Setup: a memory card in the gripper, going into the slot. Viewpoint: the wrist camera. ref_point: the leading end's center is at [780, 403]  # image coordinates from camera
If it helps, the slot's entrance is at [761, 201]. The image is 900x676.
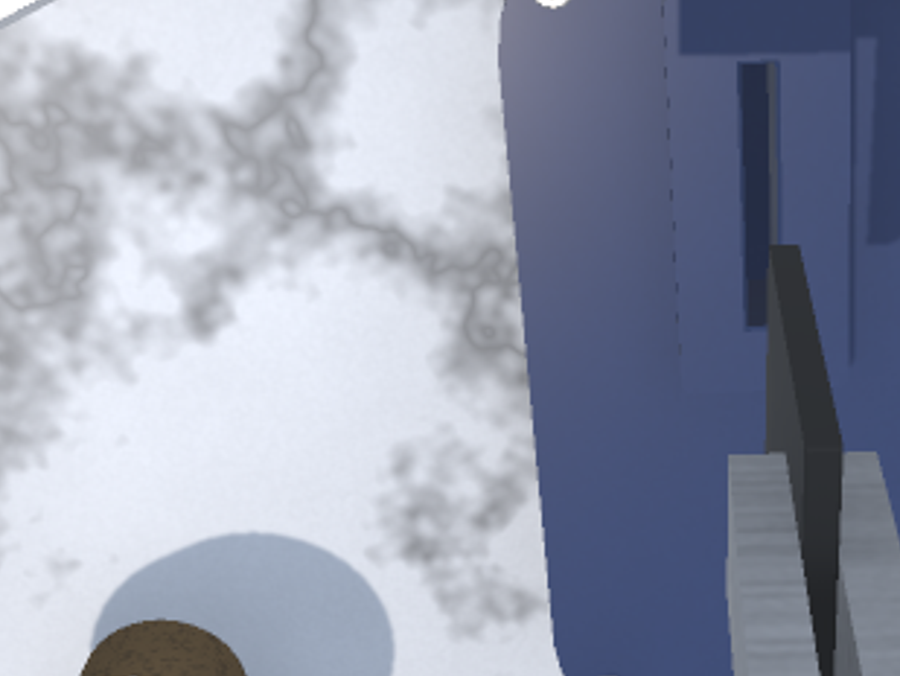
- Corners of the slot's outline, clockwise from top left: [741, 65], [775, 63], [779, 326], [747, 328]
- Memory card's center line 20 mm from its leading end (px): [801, 536]
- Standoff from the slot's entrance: 43 mm
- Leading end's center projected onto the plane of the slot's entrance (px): [749, 207]

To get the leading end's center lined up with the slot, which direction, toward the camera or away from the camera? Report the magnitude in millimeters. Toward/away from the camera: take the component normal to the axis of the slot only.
0 mm
